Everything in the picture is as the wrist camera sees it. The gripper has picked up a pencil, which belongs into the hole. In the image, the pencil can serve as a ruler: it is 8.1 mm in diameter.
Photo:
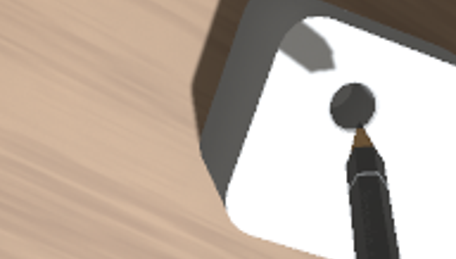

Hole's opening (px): (353, 107)
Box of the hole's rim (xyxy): [330, 83, 376, 130]
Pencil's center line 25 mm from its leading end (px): (366, 175)
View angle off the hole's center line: 20°
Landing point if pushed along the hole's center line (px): (335, 100)
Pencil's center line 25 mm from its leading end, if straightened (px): (391, 155)
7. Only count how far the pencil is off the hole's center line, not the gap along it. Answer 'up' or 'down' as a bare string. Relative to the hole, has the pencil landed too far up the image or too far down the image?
up
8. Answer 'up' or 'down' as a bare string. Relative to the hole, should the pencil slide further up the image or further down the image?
down
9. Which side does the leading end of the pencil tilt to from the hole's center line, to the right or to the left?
Right
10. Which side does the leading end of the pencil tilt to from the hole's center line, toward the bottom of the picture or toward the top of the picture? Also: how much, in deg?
10° up
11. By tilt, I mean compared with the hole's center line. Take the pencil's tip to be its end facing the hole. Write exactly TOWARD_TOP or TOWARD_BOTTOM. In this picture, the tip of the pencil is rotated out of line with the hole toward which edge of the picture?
TOWARD_TOP
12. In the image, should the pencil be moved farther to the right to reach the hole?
Yes
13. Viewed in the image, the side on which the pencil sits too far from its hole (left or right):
Left
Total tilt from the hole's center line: 15°
